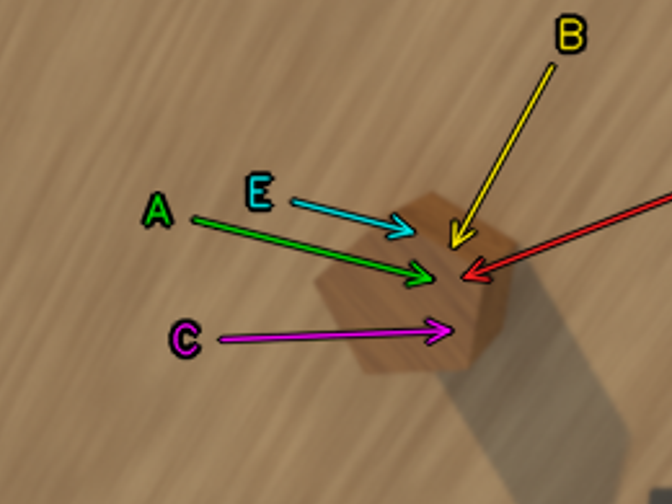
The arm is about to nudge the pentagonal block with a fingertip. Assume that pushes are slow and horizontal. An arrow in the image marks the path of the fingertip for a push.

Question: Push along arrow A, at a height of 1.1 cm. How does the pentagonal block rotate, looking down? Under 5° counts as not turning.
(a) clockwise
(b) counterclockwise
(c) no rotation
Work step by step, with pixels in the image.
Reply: The push goes from (194, 219) to (430, 279).
In the image, it goes mostly right.
The center of mass is at (426, 286). Projected to the push's height, it's at (433, 280).
The push's line passes through the center of mass.
Pushing right, through the center of mass, slides it with almost no turn.
Answer: c
